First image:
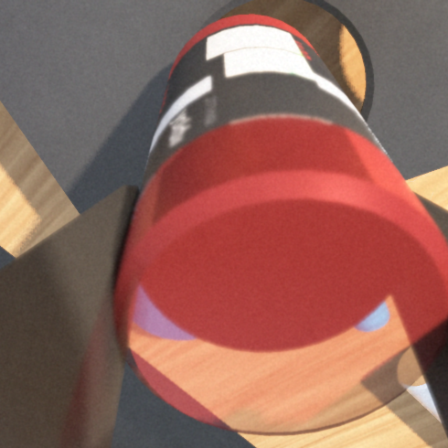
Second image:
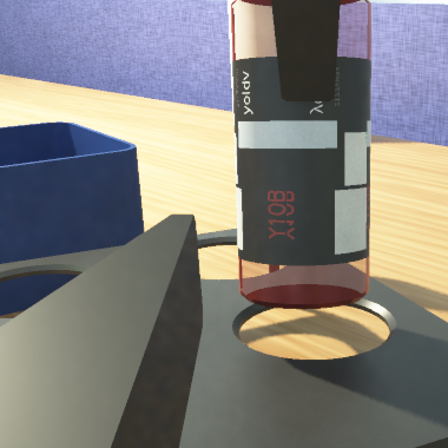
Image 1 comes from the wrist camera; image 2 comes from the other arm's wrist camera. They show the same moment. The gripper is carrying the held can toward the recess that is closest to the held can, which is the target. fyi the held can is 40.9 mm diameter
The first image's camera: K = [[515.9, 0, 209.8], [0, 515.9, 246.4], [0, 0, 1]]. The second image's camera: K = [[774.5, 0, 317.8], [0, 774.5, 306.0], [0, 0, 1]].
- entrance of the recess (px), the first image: (273, 95)
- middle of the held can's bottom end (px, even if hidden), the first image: (245, 97)
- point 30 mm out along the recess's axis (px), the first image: (264, 135)
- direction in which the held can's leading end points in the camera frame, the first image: [0.00, -0.56, 0.83]
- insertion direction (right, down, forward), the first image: [0.17, -0.55, 0.82]
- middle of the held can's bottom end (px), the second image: (304, 295)
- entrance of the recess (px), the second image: (314, 322)
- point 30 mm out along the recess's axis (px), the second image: (313, 236)
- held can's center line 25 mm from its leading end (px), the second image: (303, 216)
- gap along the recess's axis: 12.4 mm
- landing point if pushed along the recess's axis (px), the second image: (305, 331)
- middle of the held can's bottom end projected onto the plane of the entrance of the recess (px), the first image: (250, 84)
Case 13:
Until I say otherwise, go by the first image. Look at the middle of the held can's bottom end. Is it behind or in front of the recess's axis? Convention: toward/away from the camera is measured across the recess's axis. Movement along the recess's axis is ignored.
in front
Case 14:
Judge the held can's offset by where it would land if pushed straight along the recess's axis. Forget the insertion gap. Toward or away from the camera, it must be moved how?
Away from the camera
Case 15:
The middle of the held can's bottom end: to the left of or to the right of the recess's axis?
left
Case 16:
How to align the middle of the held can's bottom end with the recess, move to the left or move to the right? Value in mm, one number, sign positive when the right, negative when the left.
+7.1
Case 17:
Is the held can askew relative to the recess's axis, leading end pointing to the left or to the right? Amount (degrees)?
left, 9.3°
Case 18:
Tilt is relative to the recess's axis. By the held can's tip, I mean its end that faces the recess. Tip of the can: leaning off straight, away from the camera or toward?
Away
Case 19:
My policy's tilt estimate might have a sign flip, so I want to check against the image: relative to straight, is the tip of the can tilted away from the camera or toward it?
The tip is tilted away from the camera.
